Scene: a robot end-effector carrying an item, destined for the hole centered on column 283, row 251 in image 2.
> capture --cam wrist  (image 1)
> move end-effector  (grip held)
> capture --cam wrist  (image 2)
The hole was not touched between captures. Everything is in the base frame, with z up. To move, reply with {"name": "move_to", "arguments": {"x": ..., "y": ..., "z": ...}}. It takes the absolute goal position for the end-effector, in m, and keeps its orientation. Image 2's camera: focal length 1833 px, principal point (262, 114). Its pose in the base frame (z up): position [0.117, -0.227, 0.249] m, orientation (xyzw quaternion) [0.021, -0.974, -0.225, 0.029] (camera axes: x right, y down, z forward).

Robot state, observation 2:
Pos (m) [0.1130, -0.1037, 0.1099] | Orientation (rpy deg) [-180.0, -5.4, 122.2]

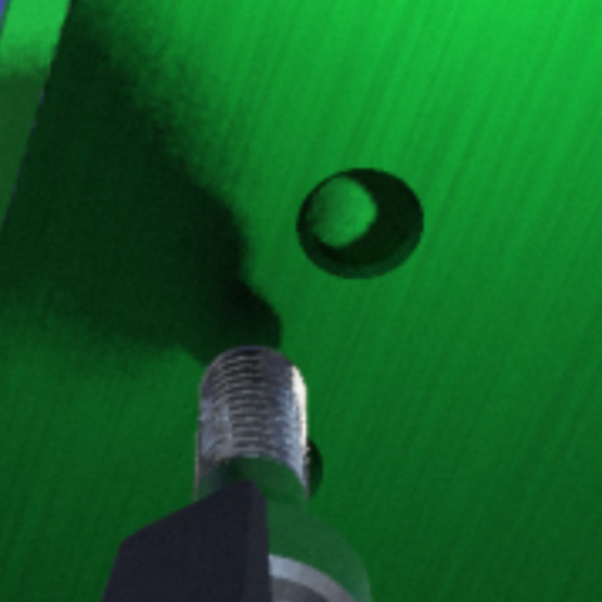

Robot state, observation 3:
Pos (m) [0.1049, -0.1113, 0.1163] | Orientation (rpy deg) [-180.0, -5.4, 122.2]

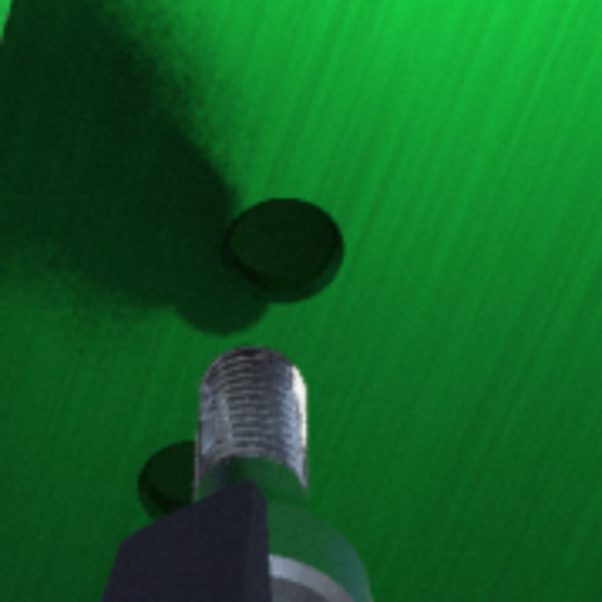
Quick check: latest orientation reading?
[-180.0, -5.4, 122.2]
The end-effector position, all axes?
[0.1049, -0.1113, 0.1163]
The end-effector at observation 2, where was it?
[0.1130, -0.1037, 0.1099]
